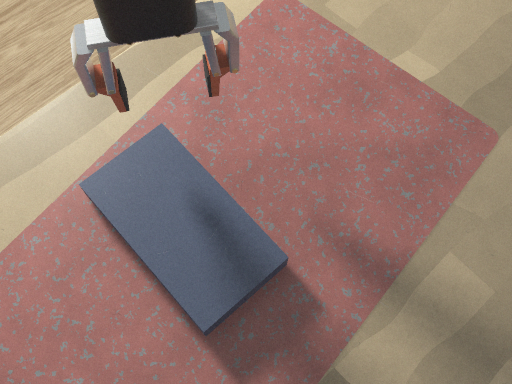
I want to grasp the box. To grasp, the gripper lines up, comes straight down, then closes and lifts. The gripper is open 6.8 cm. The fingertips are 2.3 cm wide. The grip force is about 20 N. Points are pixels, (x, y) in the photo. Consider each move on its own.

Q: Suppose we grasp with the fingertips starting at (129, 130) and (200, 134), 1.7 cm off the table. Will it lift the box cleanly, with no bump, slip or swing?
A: No.

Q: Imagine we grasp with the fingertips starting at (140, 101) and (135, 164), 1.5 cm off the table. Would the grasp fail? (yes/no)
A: yes
